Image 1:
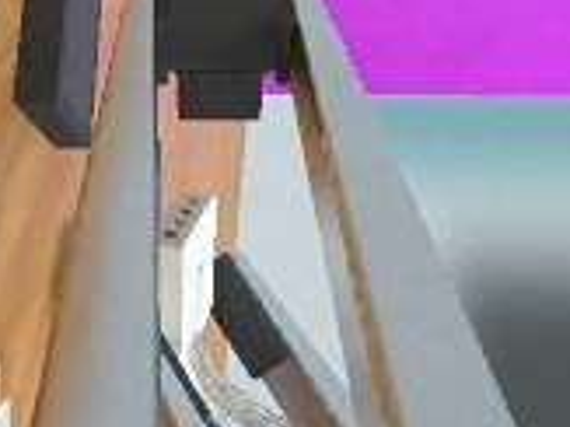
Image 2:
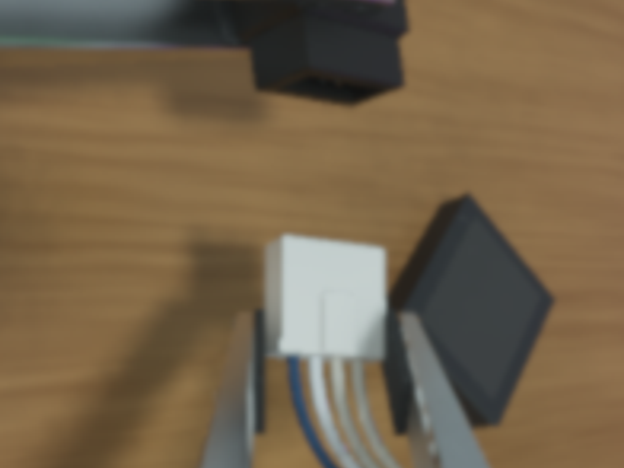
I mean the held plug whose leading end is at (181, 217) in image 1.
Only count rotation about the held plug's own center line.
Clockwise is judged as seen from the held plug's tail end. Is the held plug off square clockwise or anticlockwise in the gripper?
clockwise

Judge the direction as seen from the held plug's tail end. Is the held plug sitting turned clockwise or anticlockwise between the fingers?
clockwise
